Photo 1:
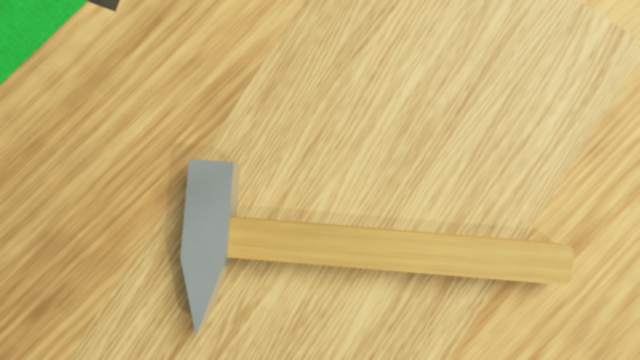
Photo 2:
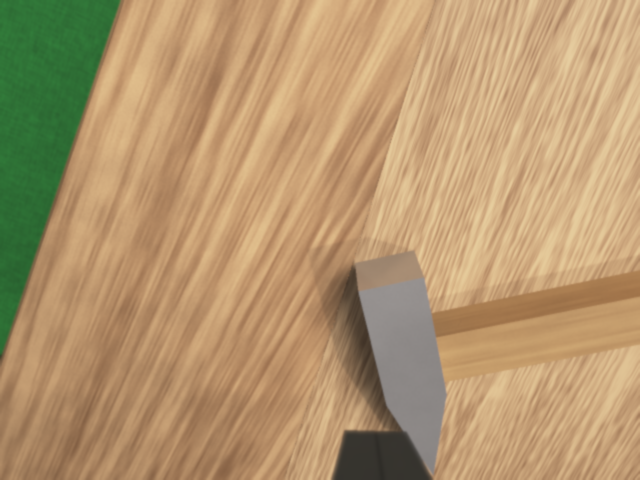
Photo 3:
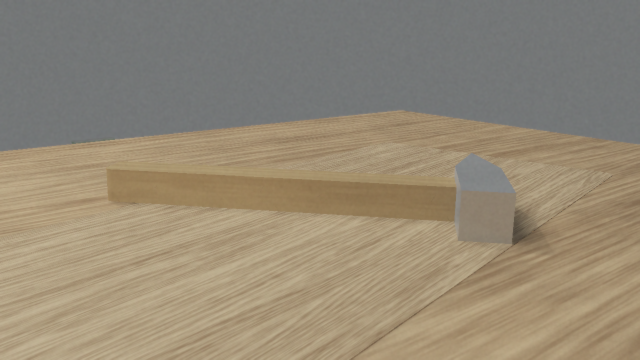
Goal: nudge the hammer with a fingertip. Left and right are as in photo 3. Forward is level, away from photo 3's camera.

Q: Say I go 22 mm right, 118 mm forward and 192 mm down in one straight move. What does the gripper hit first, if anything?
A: The hammer
